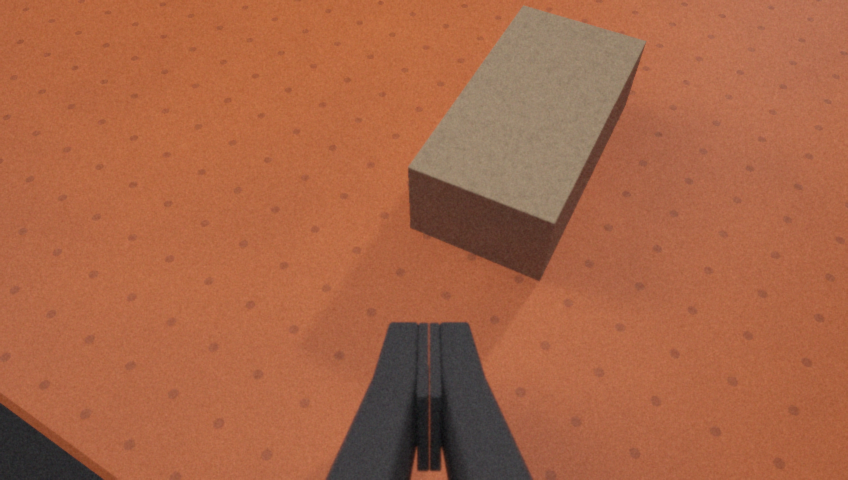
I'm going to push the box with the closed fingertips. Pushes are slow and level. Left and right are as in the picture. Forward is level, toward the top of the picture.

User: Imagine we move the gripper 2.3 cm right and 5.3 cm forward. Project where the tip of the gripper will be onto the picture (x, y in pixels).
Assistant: (501, 196)

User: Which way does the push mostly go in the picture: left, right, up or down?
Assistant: up

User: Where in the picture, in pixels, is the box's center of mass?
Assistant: (530, 132)

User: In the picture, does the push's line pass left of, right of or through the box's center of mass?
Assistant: Through it

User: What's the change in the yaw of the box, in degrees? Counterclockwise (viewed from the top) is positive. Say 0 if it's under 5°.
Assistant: 0

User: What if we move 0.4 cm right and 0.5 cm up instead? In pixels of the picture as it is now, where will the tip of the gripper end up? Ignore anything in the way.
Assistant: (446, 347)

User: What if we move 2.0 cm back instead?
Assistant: (429, 429)

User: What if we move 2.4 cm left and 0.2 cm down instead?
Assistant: (337, 359)

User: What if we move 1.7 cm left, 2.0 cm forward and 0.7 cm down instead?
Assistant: (370, 301)

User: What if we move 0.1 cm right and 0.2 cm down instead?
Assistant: (433, 358)
